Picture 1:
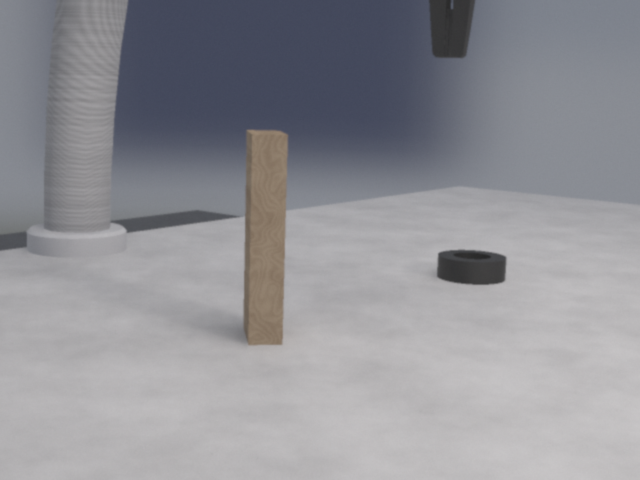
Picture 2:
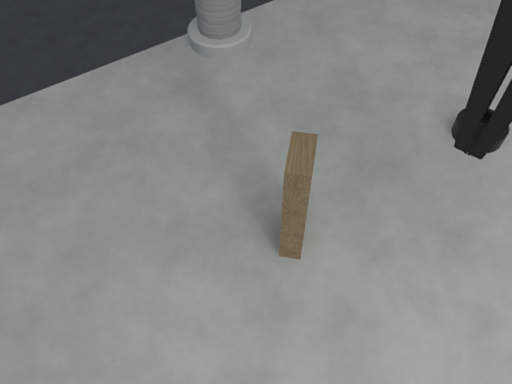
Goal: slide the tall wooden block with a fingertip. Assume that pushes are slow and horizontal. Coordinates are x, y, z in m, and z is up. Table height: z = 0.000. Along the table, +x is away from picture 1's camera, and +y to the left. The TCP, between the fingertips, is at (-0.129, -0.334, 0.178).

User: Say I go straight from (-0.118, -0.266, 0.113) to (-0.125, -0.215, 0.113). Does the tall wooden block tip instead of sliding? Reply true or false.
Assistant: true
